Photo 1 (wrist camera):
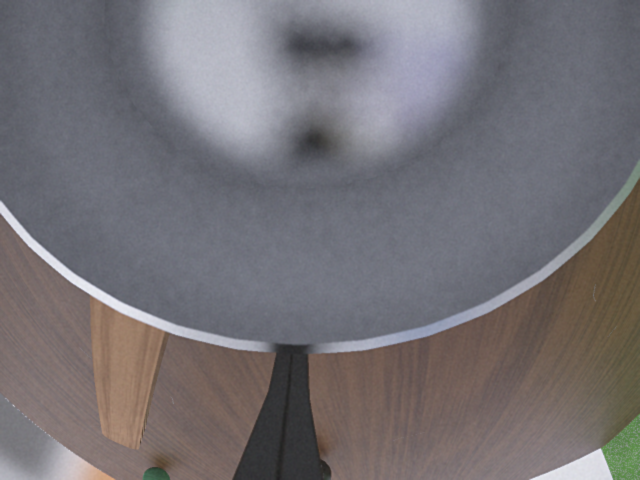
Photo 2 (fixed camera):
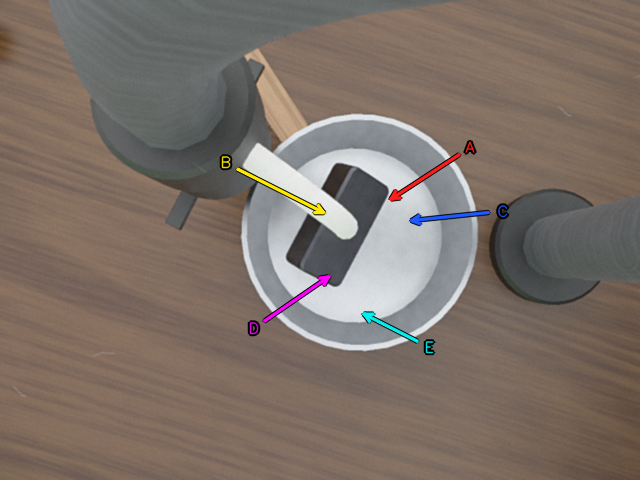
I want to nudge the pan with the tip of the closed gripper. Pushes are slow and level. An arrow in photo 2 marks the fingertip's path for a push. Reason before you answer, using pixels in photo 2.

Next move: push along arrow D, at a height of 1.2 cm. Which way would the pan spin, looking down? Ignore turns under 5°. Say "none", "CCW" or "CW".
Center of mass: (350, 225)
Path: (264, 320) to (328, 276)
Looking along the push, its line passes 2.3 cm right of the center of mass.
Pushing on the right turns it counterclockwise.
Answer: CCW
